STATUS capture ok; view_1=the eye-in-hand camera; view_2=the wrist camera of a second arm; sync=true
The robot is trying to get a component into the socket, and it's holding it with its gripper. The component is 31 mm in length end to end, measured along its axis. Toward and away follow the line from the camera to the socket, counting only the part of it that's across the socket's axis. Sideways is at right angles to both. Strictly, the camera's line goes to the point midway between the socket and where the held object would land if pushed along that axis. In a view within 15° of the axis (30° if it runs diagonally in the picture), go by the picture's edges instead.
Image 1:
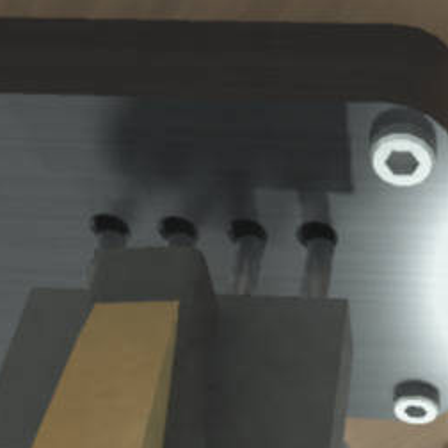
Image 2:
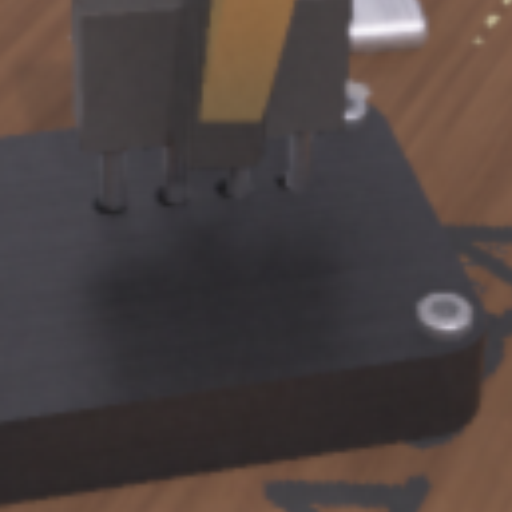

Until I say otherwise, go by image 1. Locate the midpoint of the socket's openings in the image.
[212, 232]
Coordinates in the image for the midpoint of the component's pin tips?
[216, 244]
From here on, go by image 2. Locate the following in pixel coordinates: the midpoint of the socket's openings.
[202, 191]
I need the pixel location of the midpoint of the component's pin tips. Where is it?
[206, 193]
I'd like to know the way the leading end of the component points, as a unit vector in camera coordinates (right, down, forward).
[-0.02, 0.87, 0.50]
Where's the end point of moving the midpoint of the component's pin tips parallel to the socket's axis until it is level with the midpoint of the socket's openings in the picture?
[206, 196]
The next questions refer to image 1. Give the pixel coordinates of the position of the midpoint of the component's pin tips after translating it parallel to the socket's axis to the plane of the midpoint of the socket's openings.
[217, 240]
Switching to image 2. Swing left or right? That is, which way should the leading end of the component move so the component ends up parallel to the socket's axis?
right
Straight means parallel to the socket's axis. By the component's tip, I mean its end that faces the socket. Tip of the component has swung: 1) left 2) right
1
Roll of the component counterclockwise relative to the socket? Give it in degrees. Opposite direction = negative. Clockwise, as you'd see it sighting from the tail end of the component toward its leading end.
-1.5
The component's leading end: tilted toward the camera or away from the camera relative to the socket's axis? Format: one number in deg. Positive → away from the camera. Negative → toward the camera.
-0.2
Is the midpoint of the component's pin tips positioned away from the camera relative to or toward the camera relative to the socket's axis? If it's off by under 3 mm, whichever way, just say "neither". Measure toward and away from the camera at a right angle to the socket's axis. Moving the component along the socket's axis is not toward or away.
neither
